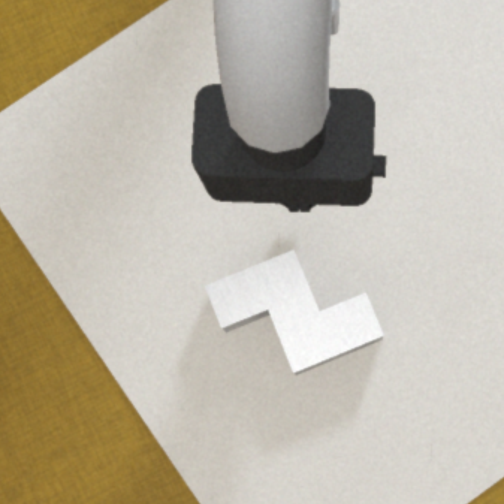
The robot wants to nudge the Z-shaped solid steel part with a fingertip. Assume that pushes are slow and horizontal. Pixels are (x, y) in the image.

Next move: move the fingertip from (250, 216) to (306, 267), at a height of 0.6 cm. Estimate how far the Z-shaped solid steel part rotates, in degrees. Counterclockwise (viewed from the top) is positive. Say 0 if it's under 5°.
-17
